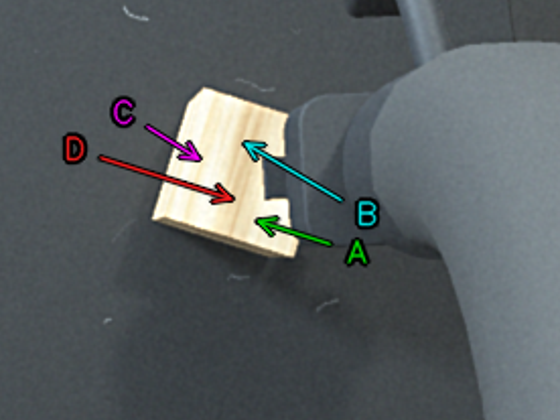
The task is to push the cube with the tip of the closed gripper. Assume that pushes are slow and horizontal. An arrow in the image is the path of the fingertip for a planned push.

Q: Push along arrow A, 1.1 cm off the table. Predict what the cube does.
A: It slides, and turns clockwise by about 20° (seen from above).
